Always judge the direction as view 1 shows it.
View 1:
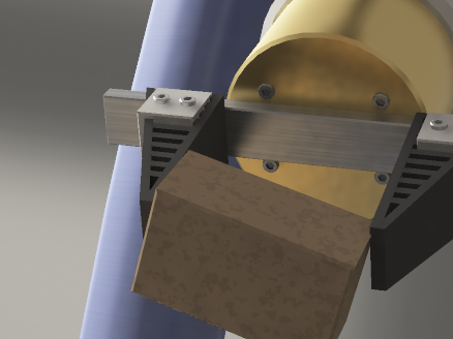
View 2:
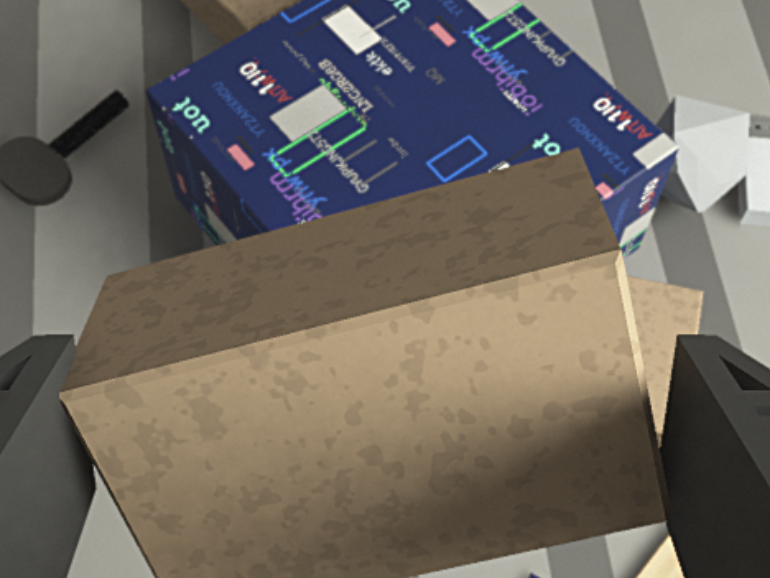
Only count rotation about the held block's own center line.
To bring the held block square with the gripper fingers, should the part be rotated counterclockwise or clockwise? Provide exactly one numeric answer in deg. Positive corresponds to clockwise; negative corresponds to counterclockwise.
-16
